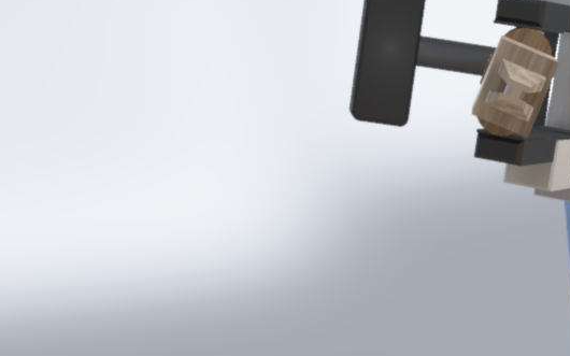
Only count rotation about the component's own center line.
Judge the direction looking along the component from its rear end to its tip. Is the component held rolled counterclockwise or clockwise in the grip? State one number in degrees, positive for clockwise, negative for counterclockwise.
-14
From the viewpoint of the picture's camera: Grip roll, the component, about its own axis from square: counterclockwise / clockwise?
clockwise
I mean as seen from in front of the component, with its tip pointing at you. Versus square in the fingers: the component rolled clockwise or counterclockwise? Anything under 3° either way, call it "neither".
clockwise
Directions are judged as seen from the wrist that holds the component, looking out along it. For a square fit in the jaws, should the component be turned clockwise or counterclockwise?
clockwise
